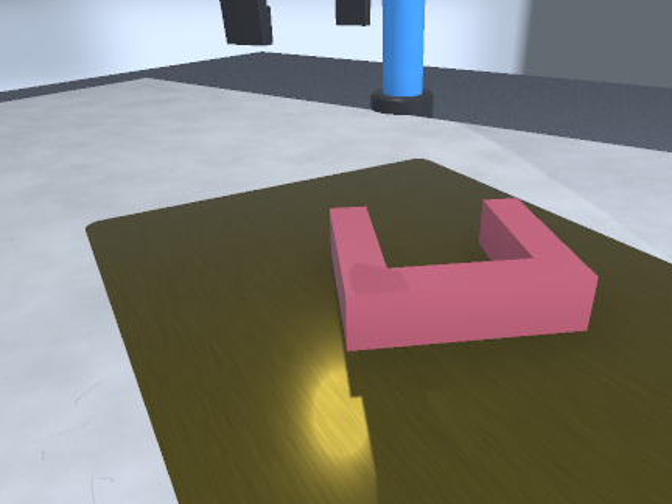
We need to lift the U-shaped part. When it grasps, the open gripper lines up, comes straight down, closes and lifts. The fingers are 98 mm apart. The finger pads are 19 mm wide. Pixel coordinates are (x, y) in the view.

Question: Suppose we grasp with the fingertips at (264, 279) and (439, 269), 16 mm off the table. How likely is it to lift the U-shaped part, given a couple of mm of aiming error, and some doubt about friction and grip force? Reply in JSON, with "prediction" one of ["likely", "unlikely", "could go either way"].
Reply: {"prediction": "likely"}
